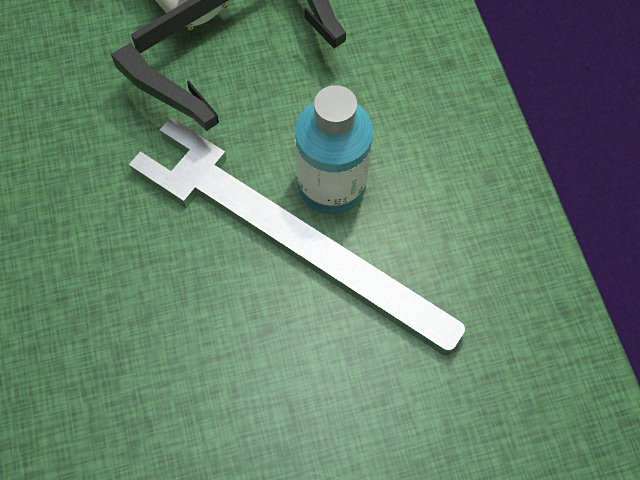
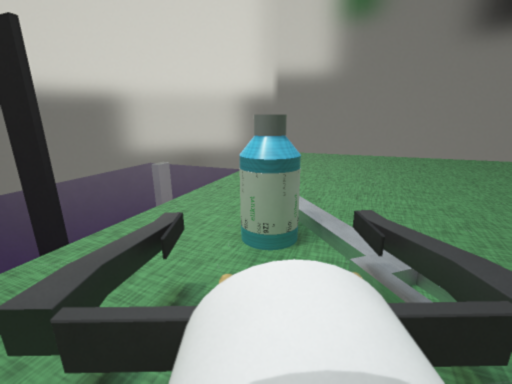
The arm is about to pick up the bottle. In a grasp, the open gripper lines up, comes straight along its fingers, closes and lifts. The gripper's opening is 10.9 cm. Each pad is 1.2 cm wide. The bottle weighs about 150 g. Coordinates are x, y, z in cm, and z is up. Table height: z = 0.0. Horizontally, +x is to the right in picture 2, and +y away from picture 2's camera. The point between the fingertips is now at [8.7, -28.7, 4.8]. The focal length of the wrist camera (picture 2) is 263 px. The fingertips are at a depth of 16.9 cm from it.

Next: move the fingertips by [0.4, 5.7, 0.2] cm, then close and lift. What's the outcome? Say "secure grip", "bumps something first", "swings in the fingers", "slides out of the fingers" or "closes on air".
slides out of the fingers

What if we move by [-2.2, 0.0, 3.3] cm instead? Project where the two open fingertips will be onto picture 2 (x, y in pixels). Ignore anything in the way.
[142, 169] and [321, 168]

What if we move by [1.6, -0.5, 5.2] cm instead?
[203, 138] and [393, 137]

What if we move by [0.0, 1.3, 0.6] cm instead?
[188, 205] and [347, 203]

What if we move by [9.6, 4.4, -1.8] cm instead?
[316, 220] and [447, 218]
